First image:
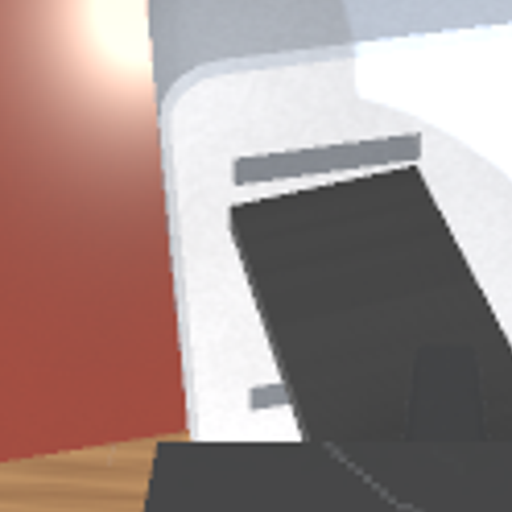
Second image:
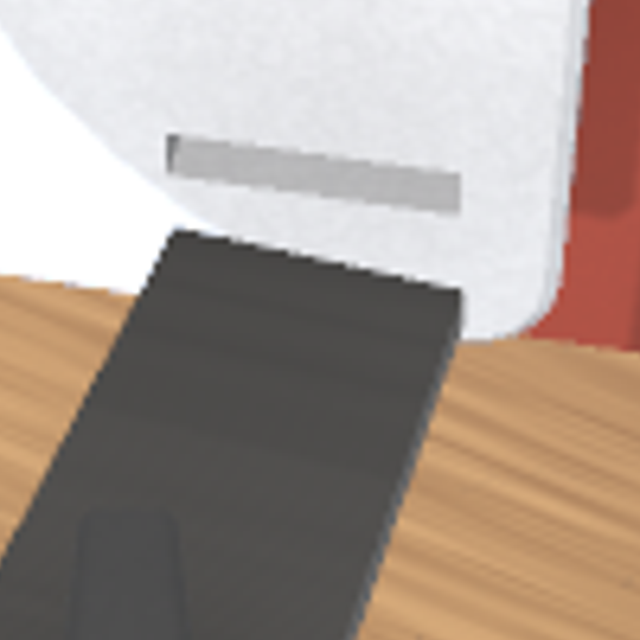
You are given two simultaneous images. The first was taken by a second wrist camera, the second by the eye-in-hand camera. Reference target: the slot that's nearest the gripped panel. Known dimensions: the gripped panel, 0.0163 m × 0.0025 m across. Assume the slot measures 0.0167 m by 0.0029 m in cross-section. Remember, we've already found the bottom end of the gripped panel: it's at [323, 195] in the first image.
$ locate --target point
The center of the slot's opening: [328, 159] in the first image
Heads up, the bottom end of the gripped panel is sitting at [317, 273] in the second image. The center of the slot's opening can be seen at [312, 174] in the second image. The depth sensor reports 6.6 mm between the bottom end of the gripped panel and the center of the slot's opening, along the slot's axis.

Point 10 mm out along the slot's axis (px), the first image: [347, 233]
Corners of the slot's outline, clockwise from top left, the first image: [232, 158], [420, 132], [421, 159], [234, 185]
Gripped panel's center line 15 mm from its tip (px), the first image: [376, 316]
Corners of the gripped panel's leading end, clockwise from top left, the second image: [175, 223], [466, 288], [463, 325], [174, 260]
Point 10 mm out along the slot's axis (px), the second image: [282, 290]
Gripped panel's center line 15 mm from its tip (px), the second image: [236, 463]
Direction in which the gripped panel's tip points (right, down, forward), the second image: [0.33, -0.42, 0.84]
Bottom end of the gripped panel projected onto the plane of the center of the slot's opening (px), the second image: [335, 198]
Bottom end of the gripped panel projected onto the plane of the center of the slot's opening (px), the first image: [312, 147]
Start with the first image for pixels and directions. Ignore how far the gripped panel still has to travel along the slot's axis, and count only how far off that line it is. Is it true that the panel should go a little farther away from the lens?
Yes
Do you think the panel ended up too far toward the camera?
Yes
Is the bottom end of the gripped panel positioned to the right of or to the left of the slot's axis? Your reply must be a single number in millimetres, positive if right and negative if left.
-1.1
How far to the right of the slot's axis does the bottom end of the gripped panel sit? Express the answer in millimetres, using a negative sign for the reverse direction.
-1.1
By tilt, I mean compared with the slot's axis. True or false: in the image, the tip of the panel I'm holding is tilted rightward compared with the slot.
False
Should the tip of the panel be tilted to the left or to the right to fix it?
The tip should be tilted to the right.
